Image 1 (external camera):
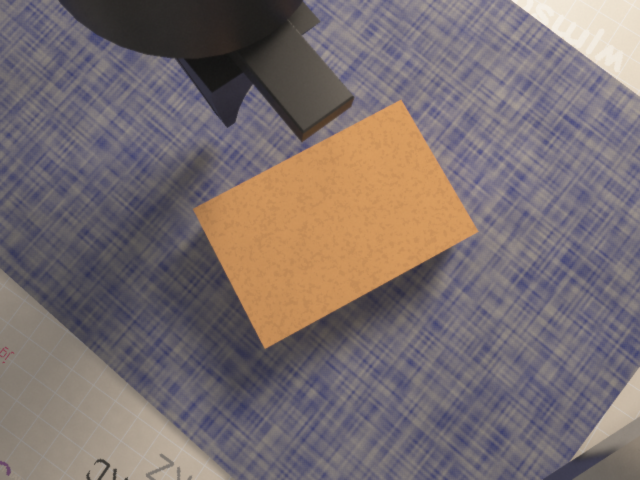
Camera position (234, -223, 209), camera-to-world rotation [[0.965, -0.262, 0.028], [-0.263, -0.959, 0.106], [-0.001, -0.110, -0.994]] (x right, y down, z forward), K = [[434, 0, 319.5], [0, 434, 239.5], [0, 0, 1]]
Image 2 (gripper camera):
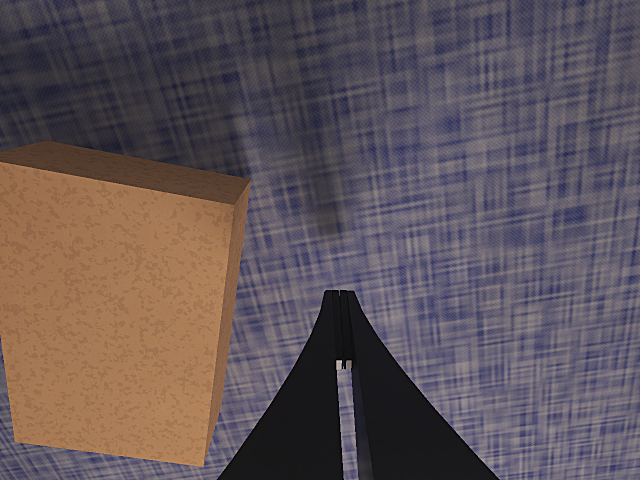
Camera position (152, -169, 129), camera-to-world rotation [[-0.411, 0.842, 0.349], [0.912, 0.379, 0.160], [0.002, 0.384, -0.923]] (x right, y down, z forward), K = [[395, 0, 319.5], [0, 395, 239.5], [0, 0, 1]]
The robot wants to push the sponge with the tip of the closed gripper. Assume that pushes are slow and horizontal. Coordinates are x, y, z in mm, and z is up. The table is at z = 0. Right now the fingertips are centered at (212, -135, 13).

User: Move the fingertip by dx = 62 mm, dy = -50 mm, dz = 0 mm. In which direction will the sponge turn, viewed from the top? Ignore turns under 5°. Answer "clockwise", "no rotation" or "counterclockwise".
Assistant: clockwise
